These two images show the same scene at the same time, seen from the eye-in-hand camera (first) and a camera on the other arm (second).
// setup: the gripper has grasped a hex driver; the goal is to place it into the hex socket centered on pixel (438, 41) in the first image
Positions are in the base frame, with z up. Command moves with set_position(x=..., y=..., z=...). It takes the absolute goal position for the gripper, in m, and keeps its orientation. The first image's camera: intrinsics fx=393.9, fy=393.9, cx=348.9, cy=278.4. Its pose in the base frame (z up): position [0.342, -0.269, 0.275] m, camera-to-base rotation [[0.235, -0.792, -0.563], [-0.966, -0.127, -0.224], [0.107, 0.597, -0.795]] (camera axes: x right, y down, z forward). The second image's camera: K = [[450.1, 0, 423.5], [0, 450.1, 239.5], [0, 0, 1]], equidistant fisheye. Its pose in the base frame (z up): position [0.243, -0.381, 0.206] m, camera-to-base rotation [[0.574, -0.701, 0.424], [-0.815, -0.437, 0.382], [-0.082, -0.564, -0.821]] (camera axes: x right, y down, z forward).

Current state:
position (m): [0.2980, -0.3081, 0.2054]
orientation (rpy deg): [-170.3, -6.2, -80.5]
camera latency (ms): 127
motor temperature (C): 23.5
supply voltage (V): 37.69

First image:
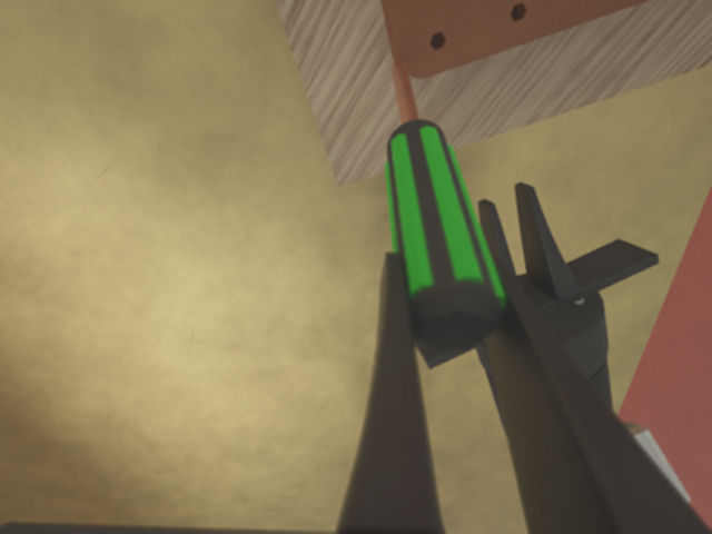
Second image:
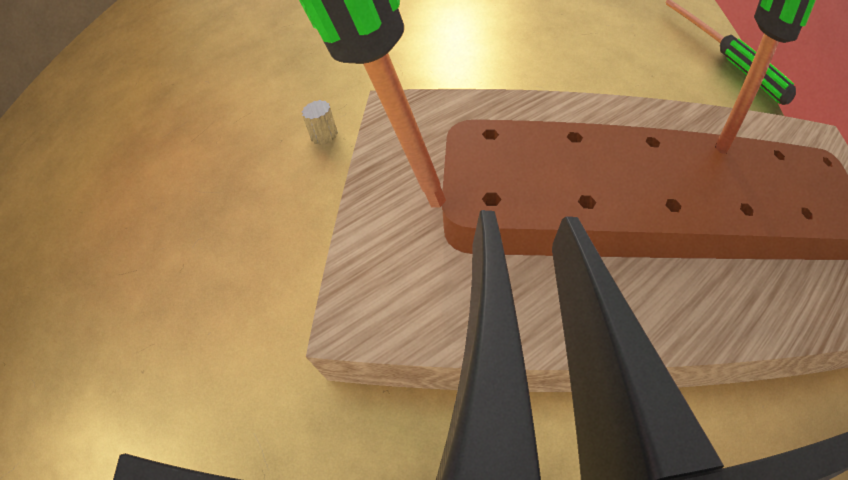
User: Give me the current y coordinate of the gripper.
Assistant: -0.3081
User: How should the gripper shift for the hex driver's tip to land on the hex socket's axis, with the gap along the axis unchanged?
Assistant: set_position(x=0.3113, y=-0.3228, z=0.2054)
